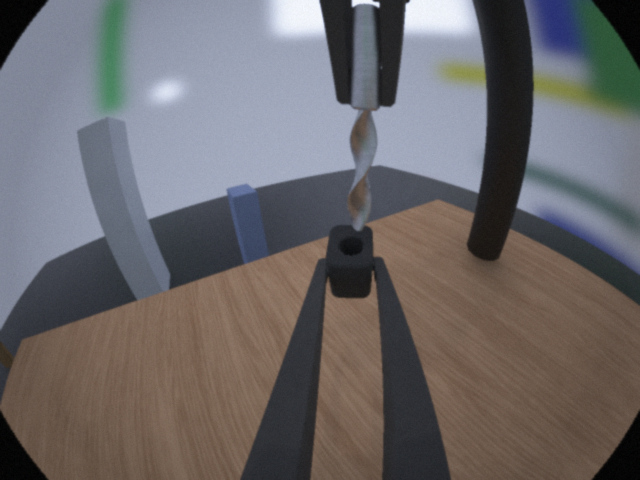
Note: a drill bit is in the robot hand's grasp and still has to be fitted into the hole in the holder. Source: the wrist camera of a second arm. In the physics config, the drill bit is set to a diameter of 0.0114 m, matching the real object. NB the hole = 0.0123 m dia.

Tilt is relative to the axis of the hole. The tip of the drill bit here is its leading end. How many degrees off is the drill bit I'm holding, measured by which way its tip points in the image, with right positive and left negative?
-6.2°
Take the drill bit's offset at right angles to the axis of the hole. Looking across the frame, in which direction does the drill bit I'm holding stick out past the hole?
To the right.
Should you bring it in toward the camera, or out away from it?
In toward the camera
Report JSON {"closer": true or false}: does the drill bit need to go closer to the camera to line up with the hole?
{"closer": true}
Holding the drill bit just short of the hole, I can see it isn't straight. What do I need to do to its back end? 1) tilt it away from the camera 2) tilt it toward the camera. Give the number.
2
